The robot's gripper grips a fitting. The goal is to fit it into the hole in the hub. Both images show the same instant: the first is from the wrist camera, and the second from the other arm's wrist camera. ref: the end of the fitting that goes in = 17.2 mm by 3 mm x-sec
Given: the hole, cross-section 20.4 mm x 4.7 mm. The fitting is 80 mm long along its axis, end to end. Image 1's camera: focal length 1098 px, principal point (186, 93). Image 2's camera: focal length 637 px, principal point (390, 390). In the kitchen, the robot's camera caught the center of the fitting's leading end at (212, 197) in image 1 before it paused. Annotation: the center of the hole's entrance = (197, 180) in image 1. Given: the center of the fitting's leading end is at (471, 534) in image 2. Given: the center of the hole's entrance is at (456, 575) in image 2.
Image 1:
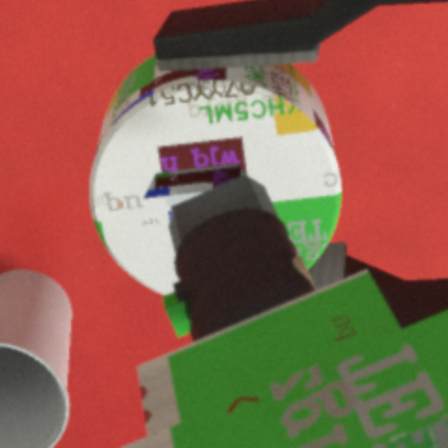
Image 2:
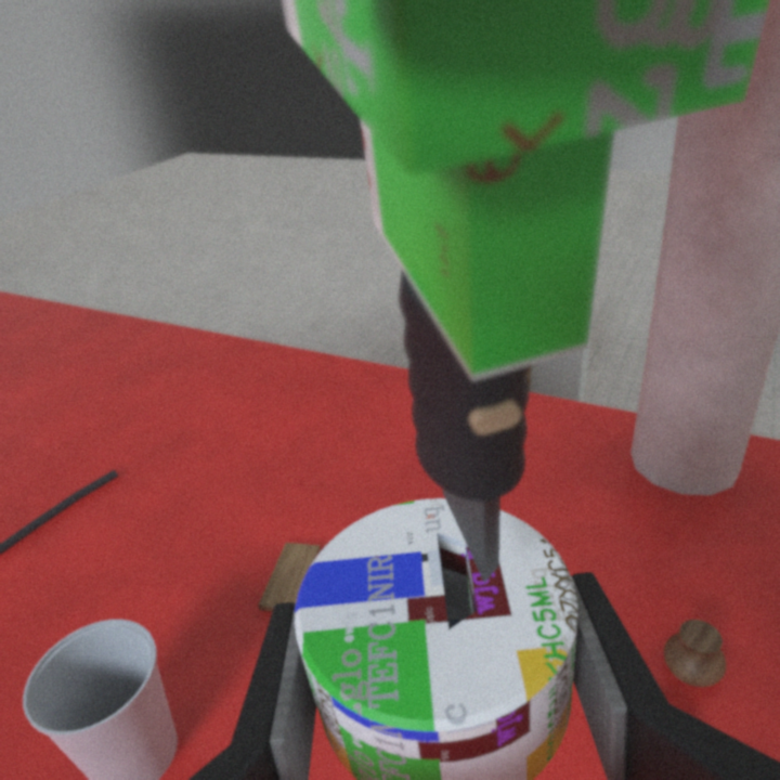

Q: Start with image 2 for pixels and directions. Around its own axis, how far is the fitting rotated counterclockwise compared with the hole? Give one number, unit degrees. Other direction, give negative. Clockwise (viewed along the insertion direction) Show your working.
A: Across its tip, its midline runs from (462, 536) to (480, 531)
Matched to the hole, that would run from (462, 535) to (481, 533)
So it's rolled about 14° counterclockwise
=> 14

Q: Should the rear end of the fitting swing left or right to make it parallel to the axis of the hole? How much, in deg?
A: 1° left

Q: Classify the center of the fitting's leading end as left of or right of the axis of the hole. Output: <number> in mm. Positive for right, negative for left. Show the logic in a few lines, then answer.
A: Tip at (471, 534), hole at (456, 575)
Gap along the axis ≈ 12.1 mm
Pushed straight in, it lands at (475, 588)
Its miss has a component of 17.8 px right
Scale that way ≈ 6.23 px/mm
Offset = 17.8 / 6.23 = 2.9 mm
=> 2.9

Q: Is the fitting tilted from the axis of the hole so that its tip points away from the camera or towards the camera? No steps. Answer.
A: away

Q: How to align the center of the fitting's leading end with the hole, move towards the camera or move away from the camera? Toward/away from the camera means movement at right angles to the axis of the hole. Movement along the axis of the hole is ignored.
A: away

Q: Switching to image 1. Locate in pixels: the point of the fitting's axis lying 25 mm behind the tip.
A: (239, 272)

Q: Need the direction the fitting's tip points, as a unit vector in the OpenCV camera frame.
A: [-0.13, -0.35, 0.93]

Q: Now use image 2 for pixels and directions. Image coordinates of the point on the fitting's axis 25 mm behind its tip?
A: (467, 413)

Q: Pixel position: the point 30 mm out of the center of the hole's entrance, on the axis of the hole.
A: (443, 426)

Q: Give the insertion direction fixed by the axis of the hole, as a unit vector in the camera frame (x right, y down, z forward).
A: [0.11, 0.84, 0.53]

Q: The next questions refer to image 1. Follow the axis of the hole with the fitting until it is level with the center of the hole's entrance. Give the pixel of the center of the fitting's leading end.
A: (213, 165)

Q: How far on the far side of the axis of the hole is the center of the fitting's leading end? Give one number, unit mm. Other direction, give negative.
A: -3.1

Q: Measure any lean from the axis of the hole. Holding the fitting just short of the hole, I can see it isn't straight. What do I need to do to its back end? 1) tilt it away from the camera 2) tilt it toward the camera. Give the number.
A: 1

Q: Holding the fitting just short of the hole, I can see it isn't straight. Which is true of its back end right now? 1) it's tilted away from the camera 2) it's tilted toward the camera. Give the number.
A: 2
